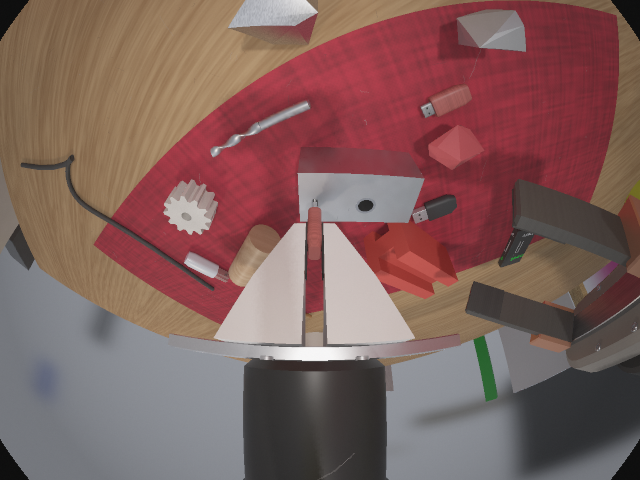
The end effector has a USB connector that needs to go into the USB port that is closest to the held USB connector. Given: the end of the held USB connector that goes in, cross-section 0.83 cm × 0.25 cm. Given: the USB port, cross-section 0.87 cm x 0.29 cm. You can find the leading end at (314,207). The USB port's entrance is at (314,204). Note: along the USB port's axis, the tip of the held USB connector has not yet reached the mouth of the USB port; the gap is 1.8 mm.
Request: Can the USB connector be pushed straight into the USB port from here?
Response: Yes. It's lined up and straight, so push it straight in.
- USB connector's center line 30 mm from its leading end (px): (314,248)
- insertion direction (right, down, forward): [-0.01, -0.76, 0.65]
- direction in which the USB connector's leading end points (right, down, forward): [-0.01, -0.76, 0.65]
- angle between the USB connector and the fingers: 11°
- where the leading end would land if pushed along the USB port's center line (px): (314,204)
